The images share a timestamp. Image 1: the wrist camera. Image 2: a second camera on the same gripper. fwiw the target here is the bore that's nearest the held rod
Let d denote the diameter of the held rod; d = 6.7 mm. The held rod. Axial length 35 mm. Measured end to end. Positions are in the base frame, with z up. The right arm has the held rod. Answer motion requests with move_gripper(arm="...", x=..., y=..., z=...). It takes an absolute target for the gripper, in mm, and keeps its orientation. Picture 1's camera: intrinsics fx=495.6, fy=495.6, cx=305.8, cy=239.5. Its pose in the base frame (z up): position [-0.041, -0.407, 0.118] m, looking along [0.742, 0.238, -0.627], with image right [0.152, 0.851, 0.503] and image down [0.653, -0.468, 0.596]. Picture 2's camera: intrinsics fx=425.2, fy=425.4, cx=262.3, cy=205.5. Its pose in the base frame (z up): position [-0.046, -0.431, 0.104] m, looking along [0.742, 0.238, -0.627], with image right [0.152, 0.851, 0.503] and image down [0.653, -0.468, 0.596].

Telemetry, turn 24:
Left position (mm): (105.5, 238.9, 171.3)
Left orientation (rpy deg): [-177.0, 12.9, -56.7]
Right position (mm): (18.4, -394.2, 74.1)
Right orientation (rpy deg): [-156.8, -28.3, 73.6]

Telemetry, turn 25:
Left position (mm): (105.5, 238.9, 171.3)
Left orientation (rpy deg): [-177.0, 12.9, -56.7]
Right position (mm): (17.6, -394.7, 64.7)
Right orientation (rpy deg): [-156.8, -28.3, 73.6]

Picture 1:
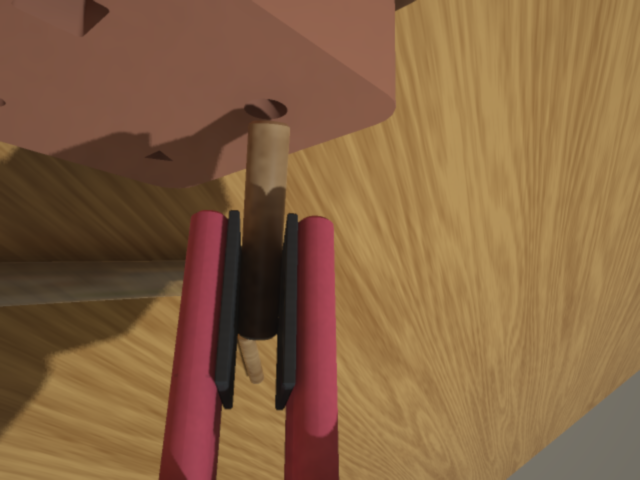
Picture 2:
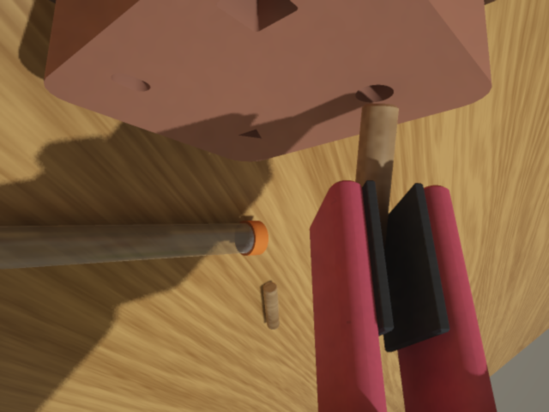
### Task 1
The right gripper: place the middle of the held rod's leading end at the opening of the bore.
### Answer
move_gripper(arm="right", x=16.9, y=-393.7, z=61.8)

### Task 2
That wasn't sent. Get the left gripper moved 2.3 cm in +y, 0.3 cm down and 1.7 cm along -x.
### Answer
move_gripper(arm="left", x=88.5, y=261.9, z=168.3)

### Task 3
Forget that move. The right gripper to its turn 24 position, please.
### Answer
move_gripper(arm="right", x=18.4, y=-394.2, z=74.1)
